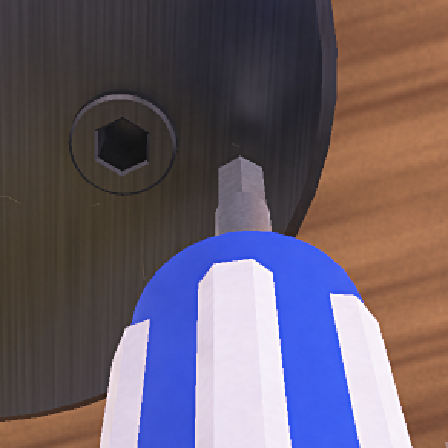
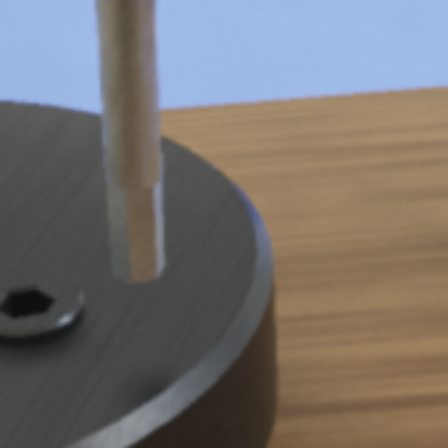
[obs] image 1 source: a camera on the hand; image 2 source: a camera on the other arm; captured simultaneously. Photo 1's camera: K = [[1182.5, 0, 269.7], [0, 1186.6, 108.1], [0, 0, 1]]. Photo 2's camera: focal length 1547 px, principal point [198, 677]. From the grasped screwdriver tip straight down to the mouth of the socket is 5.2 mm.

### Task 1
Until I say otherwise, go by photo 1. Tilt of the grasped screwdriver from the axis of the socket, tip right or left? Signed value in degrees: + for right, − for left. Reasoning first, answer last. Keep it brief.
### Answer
Tip at [240, 178]
30 mm back along its center line: [248, 316]
If it were straight, that would be at [231, 321]
The difference has a component of 15.5 px right
At about 12.13 px/mm, that's 15.5 / 12.13 = 1.3 mm
Its rear end leans asin(1.3 / 30) = 2° that way, so its tip points left
Answer: -2

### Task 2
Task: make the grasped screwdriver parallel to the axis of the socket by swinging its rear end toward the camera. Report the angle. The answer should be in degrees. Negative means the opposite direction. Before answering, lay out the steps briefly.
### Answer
If it were straight, the grasped screwdriver would be seen about 23° from end-on
It's seen about 22° from end-on
Its rear end leans 23 - 22 = 1° toward the camera, so its tip points away from the camera
Answer: -1
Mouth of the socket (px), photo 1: [122, 146]
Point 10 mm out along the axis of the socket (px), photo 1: [110, 182]
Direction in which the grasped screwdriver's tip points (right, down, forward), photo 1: [-0.05, -0.32, 0.95]
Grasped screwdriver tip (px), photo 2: [138, 272]
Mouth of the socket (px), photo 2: [25, 301]
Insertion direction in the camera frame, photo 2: [0.06, 0.72, 0.70]
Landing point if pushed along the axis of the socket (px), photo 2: [142, 318]
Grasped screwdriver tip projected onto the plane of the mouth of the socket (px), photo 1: [241, 160]
